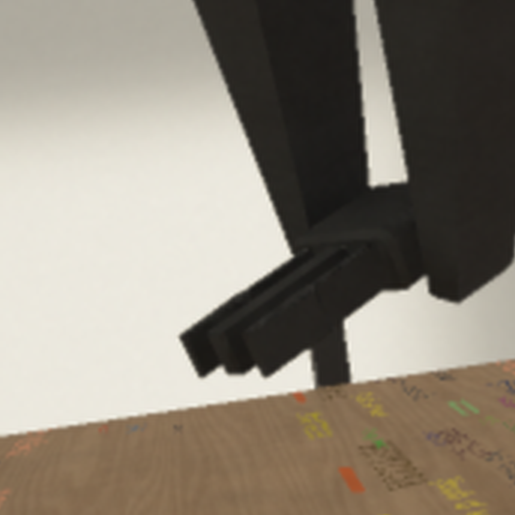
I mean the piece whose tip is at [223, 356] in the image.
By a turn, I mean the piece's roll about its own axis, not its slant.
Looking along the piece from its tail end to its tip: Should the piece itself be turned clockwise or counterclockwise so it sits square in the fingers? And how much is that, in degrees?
counterclockwise, 16.6°
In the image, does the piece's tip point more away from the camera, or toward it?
toward
